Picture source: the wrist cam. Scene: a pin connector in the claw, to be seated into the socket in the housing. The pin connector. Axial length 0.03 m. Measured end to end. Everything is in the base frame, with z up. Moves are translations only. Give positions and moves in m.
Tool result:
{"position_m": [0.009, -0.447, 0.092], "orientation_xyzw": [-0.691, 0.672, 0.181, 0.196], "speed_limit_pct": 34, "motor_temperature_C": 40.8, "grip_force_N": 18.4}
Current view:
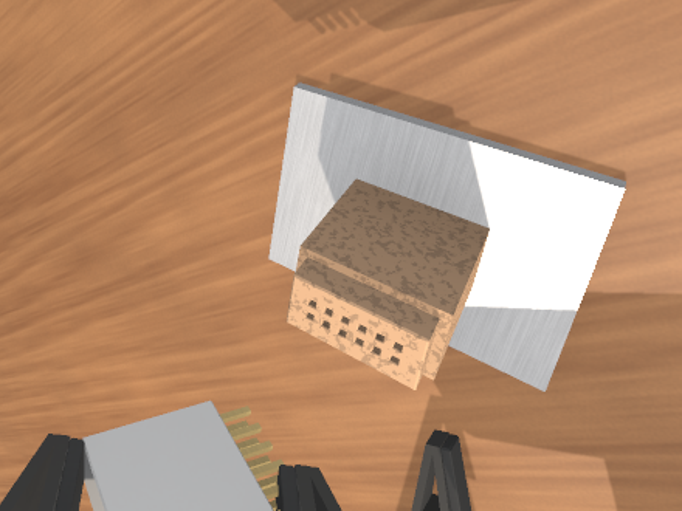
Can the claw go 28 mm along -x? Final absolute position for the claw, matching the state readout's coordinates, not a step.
[-0.019, -0.447, 0.092]
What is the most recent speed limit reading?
34%
